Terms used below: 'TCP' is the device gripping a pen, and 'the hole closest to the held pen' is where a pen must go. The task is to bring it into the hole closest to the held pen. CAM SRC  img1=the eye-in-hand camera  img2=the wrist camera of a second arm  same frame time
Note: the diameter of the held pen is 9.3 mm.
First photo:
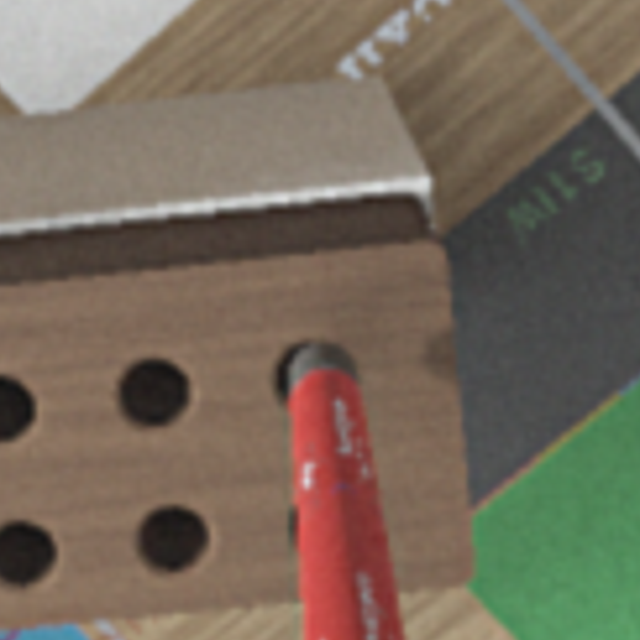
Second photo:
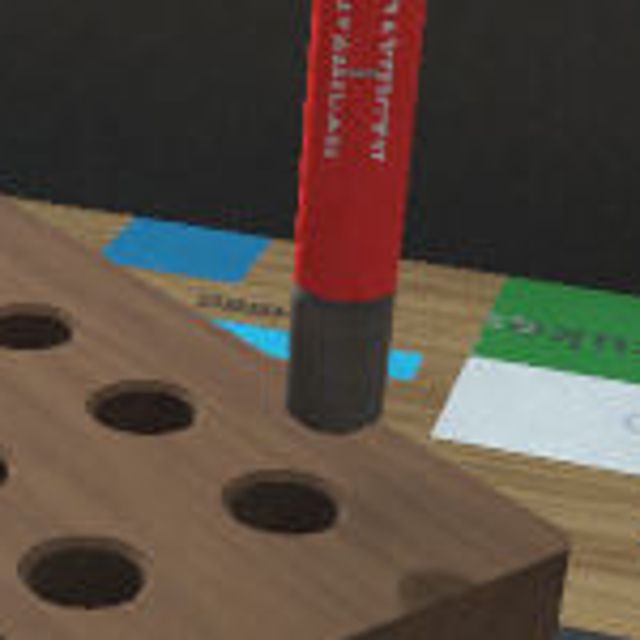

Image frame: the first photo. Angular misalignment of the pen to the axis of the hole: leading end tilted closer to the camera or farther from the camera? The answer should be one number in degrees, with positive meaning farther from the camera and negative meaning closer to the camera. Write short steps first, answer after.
Leading end at (323, 371)
50 mm back along its center line: (339, 504)
If it were straight, that would be at (339, 504)
The difference has a component of 0.0 px farther from the camera
At about 8.39 px/mm, that's 0.0 / 8.39 = 0.0 mm
Its back end leans asin(0.0 / 50) = 0° that way
Answer: 0
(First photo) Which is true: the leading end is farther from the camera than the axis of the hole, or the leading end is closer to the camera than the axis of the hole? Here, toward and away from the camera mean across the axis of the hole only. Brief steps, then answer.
The first photo: leading end at (323, 371), hole at (313, 379)
The second photo: leading end at (333, 415), hole at (285, 501)
Let g be the gap along the axis, d the offset away from the first photo's camera, and s the offset to the right in the first photo
s ≈ 1.5 mm
In the first photo it looks -0.9 mm out along the axis: 0.3 g + 0.95 d - 0.01 s = -0.9
In the second photo it looks 8.3 mm out along the axis: 0.87 g - 0.33 d - 0.38 s = 8.3
Solving: g = 8.8 mm, d = -3.7 mm
Answer: Closer
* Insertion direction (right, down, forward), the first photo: [0.03, -0.21, 0.98]
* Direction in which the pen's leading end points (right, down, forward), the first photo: [0.03, -0.21, 0.98]
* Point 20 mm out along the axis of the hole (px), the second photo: (300, 309)
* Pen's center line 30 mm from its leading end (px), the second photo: (360, 106)
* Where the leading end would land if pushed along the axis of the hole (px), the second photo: (325, 497)
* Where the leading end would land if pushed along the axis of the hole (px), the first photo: (321, 353)
